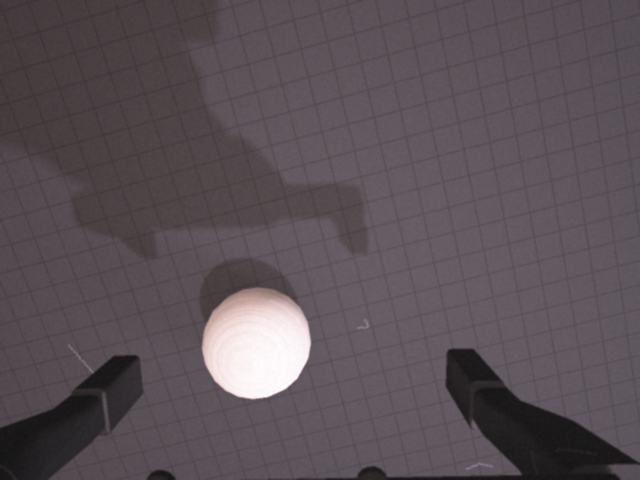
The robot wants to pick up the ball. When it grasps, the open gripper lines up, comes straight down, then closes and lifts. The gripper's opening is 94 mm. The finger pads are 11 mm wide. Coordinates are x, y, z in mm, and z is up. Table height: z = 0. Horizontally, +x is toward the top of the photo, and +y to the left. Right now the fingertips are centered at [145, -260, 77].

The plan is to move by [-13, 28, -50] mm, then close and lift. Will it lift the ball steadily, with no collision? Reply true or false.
true

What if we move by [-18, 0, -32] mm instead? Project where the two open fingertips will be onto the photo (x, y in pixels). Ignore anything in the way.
[183, 376] and [416, 371]

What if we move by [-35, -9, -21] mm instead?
[200, 431] and [446, 426]

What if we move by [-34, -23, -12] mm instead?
[230, 445] and [495, 441]

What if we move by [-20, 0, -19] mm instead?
[171, 398] and [425, 393]

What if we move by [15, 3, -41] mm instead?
[180, 288] and [407, 283]

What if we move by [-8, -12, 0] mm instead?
[182, 398] and [483, 392]

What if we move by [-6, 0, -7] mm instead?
[153, 380] and [438, 375]
